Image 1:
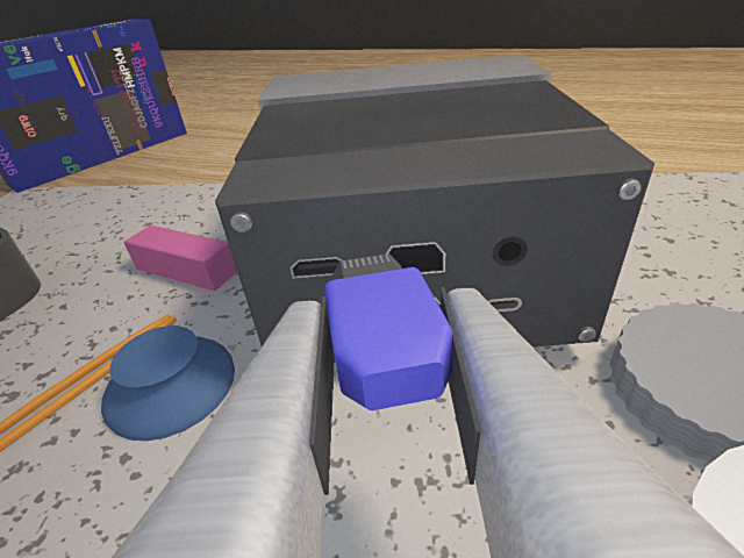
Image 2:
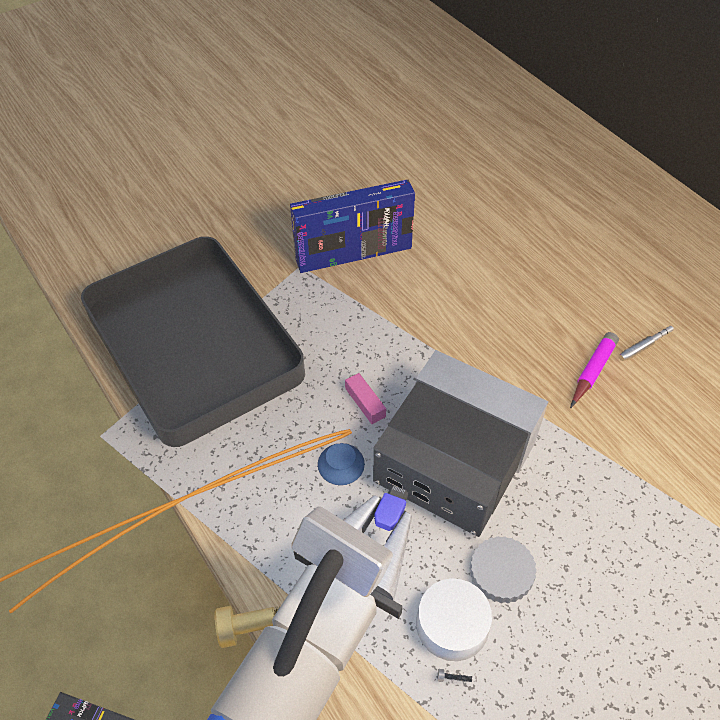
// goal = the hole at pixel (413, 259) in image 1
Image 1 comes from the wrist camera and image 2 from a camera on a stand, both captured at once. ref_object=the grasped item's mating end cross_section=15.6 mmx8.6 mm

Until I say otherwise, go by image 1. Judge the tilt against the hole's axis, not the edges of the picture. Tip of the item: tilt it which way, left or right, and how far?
9° to the right

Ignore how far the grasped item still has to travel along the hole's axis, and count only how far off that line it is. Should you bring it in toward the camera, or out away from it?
Out away from it

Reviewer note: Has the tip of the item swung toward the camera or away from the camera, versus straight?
The tip has swung 7° away from the camera.

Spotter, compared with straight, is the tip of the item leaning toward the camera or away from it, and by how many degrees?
Away from the camera, 7°

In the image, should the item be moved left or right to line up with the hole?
Right

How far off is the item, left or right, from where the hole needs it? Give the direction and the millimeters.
12 mm left

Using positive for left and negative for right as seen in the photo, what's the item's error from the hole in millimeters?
+12 mm
